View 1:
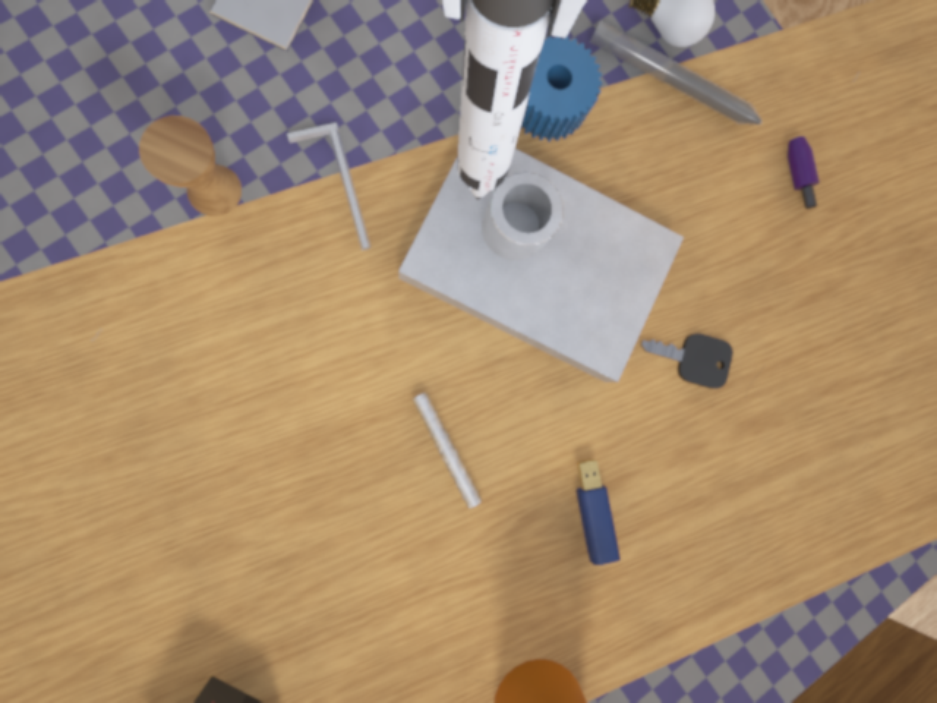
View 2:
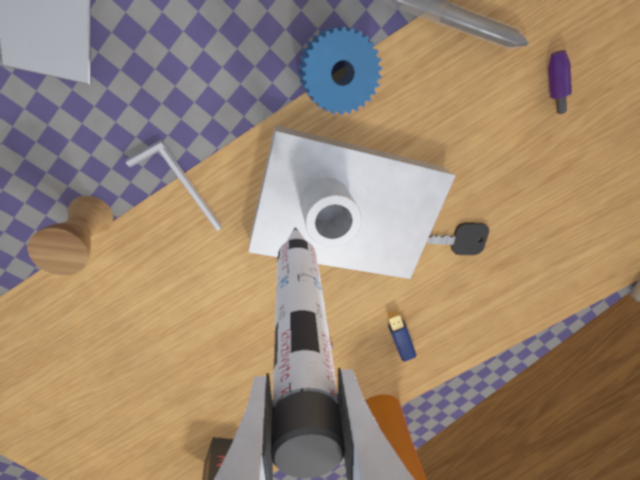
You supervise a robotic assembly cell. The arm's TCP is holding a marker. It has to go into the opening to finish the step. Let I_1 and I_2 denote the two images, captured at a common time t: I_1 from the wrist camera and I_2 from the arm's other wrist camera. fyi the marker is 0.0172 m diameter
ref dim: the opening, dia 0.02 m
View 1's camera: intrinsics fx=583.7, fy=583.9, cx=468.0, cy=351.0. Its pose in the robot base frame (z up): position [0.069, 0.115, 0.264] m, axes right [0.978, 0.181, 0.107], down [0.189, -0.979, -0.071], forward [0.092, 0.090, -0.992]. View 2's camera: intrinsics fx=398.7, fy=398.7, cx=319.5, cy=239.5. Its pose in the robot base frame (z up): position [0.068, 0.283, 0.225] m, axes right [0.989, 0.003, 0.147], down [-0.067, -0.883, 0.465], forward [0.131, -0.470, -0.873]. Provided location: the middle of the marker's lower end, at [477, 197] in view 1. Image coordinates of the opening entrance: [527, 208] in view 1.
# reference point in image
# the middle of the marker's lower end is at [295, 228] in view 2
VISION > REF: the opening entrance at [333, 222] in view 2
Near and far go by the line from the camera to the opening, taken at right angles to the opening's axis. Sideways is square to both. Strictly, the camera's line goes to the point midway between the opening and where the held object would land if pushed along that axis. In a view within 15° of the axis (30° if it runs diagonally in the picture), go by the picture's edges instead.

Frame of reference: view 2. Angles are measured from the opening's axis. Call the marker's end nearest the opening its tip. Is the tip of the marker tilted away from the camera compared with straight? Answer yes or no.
yes
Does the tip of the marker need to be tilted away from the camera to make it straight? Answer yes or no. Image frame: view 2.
no
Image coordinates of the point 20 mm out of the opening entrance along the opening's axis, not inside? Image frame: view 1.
[539, 190]
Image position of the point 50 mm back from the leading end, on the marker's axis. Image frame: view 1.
[487, 136]
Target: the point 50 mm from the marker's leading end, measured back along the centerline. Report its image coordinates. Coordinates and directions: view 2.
[298, 283]
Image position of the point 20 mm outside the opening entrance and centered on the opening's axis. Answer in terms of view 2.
[341, 240]
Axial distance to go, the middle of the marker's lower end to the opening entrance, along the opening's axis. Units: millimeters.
3 mm
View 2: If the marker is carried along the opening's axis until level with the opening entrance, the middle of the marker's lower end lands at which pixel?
[294, 226]
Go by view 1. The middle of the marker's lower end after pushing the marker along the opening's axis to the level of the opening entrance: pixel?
[477, 199]
